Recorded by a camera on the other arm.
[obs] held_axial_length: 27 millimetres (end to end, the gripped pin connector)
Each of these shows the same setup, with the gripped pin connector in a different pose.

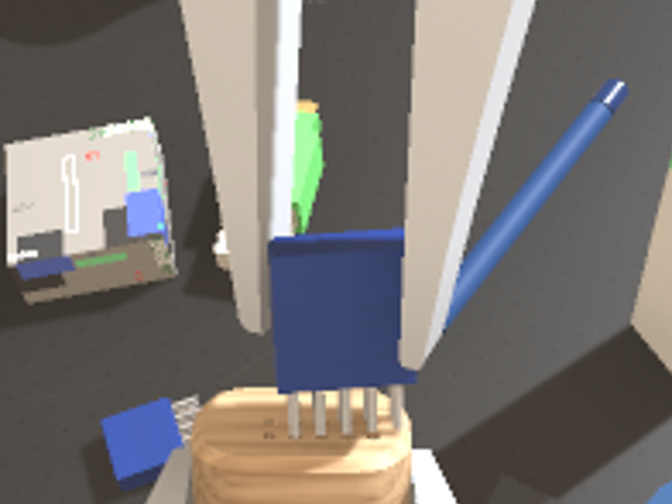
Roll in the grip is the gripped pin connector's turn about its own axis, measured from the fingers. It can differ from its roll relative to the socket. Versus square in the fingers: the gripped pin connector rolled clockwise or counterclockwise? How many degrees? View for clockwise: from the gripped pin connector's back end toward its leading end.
28° counterclockwise
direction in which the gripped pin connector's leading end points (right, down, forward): [0.05, 0.94, 0.32]
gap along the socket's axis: 0.05 cm

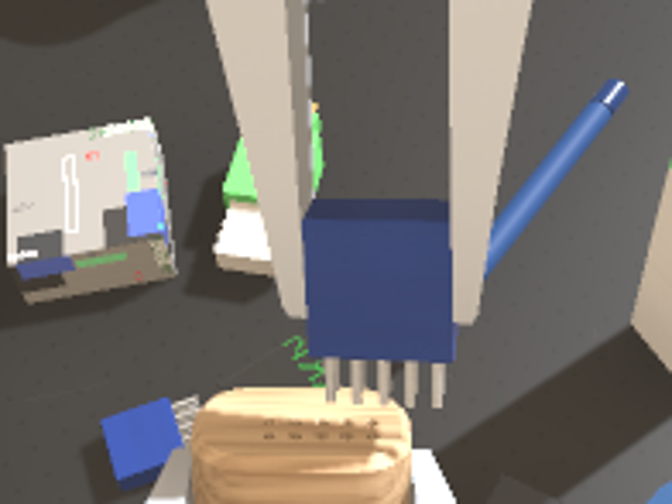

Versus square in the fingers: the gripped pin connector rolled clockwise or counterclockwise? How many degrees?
0°

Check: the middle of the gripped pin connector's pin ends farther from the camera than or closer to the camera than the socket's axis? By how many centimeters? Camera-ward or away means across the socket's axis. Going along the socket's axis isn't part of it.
0.21 cm closer
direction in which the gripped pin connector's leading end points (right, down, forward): [0.06, 0.93, 0.36]
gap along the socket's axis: 0.65 cm

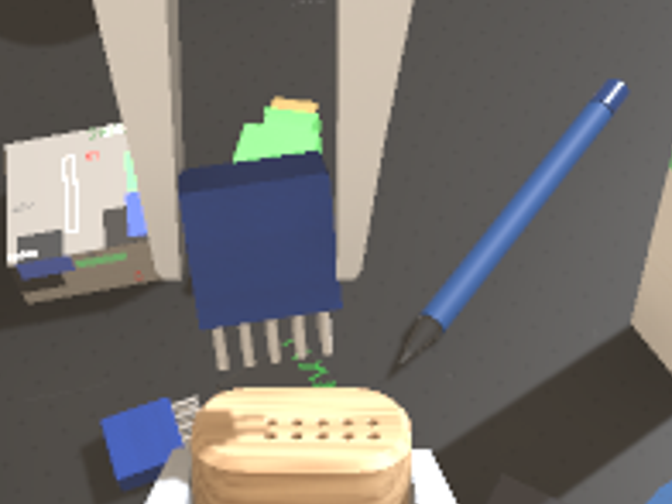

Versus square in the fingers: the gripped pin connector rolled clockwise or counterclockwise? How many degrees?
7° counterclockwise
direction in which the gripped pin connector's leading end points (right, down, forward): [0.11, 0.89, 0.44]
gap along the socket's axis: 1.18 cm

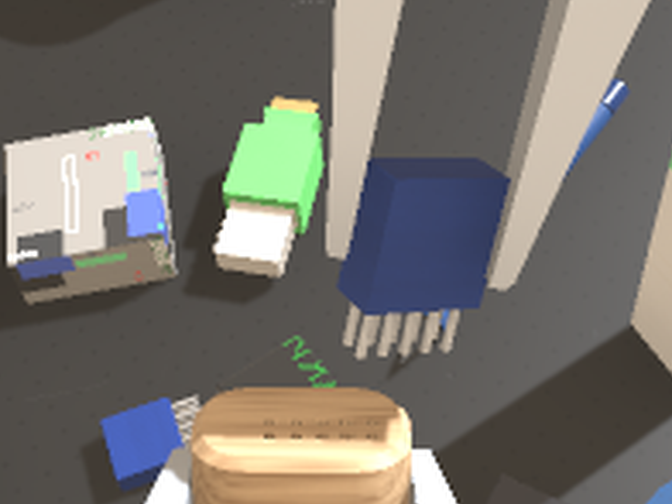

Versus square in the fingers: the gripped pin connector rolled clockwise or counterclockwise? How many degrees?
31° counterclockwise

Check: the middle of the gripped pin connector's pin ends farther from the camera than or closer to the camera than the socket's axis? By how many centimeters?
0.73 cm farther
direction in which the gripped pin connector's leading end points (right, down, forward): [-0.17, 0.91, 0.37]
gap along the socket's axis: 0.92 cm

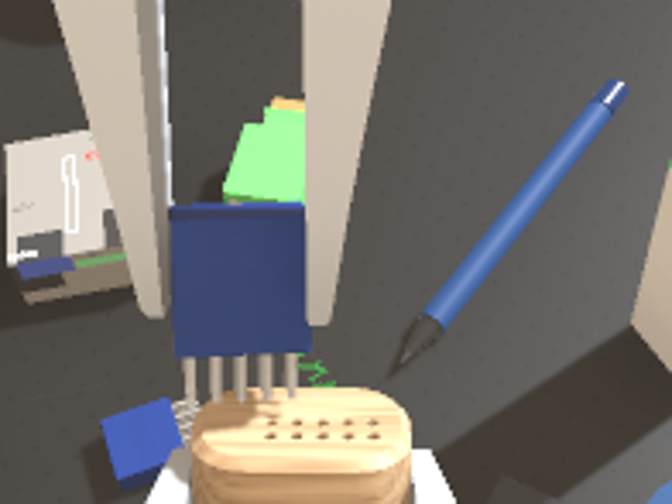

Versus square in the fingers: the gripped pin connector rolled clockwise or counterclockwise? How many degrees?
15° counterclockwise

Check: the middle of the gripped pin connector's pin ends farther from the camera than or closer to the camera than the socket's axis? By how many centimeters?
0.42 cm farther
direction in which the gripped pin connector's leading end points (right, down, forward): [0.00, 0.96, 0.27]
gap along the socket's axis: 0.30 cm
